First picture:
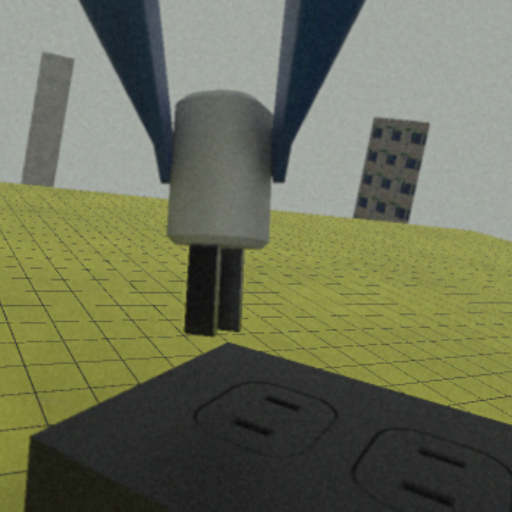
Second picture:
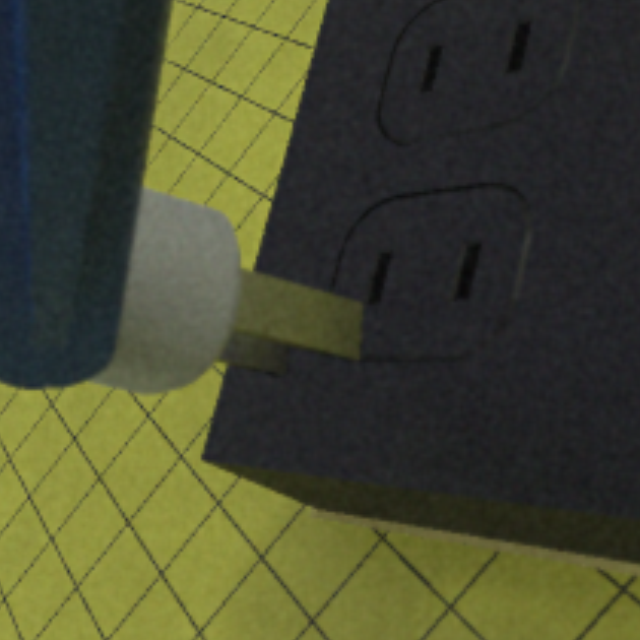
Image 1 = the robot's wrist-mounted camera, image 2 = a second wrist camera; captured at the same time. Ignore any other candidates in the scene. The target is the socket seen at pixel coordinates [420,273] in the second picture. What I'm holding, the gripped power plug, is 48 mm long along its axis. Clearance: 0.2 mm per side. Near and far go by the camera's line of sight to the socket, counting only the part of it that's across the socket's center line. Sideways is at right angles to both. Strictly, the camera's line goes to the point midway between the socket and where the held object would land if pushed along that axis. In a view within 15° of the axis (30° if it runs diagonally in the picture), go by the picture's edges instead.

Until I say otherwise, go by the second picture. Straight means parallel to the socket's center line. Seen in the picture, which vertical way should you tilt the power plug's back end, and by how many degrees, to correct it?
Up, 11°
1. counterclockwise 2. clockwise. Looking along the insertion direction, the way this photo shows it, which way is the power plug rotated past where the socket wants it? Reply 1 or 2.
1
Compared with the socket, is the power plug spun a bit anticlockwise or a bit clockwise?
anticlockwise
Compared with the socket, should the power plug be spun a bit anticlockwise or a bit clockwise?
clockwise
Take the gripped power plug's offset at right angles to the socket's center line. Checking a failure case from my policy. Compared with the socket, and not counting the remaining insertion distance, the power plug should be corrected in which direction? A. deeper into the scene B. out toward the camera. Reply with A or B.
A
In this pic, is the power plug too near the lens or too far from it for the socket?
Too near
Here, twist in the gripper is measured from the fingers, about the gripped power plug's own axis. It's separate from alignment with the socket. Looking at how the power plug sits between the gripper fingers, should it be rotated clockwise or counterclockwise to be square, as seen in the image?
Counterclockwise
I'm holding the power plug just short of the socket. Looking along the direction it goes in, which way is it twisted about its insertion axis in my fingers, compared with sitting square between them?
Clockwise
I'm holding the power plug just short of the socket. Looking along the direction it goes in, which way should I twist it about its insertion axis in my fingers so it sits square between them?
Counterclockwise
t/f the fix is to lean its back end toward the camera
true
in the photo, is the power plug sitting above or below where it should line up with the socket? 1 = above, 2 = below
2
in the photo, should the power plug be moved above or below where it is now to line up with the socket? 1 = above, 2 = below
1
